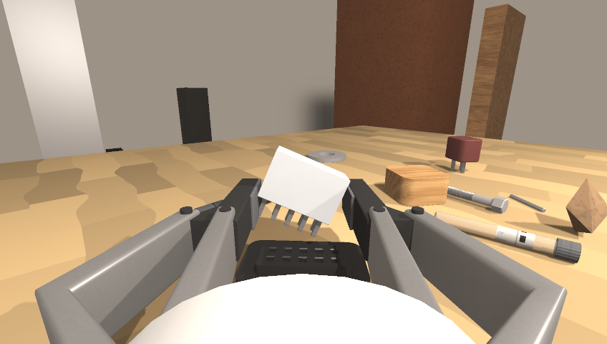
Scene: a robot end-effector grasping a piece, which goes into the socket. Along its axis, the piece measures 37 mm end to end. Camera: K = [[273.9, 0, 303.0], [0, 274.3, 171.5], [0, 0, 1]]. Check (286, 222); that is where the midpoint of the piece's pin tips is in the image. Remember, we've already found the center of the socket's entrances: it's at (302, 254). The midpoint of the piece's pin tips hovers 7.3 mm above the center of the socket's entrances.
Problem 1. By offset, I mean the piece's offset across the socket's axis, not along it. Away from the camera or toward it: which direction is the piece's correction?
Toward the camera.
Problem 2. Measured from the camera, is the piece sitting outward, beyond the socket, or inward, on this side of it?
Outward
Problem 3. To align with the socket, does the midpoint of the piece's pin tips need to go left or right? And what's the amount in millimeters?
8.5 mm right
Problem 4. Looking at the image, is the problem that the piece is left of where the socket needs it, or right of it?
It's left of it.
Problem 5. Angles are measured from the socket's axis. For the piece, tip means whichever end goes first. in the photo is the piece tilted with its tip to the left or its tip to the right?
left
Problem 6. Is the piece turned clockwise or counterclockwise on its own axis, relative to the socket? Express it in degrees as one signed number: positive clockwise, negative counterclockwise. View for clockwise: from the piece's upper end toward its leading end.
-3
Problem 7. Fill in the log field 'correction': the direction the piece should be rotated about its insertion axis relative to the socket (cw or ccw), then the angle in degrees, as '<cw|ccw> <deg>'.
cw 3
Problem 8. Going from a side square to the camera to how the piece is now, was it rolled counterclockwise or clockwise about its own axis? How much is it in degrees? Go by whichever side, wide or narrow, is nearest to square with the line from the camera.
7° counterclockwise
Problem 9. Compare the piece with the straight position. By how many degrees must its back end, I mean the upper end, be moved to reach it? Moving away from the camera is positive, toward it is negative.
-3°
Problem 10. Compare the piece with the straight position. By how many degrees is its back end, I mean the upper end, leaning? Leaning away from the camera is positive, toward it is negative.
+3°
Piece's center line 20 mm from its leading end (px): (300, 191)
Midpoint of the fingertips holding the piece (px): (302, 193)
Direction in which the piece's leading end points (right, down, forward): [-0.40, 0.90, 0.18]
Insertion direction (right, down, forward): [0.00, 0.96, 0.27]
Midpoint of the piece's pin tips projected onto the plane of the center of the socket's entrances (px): (286, 234)
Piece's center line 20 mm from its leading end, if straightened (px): (285, 188)
